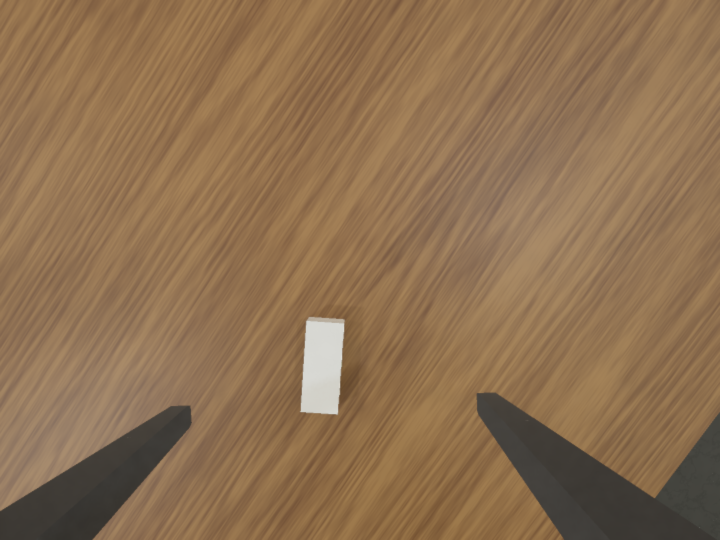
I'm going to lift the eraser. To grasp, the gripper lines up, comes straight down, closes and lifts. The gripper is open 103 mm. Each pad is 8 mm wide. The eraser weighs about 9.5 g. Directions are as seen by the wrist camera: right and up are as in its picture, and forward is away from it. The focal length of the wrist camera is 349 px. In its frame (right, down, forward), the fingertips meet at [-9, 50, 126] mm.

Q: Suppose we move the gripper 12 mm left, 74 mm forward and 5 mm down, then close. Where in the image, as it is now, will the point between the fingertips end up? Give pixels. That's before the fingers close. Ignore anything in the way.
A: [323, 364]

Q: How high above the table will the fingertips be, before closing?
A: 4 mm

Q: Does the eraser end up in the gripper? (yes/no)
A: yes
